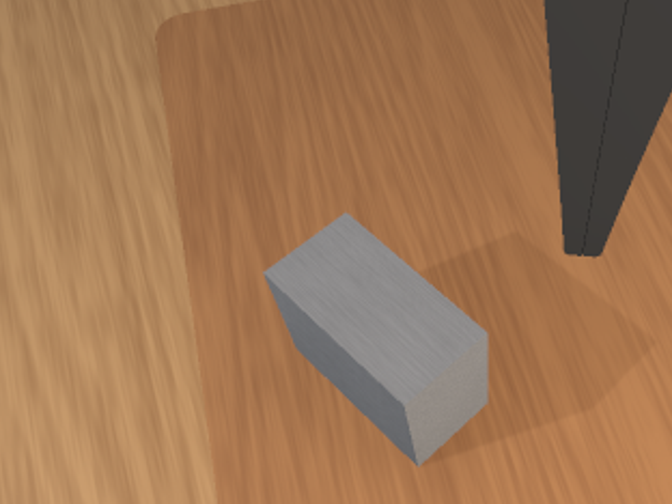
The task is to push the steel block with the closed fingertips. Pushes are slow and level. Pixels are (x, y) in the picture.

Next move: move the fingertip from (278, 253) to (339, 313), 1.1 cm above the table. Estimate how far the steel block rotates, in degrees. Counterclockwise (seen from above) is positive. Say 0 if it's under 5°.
0
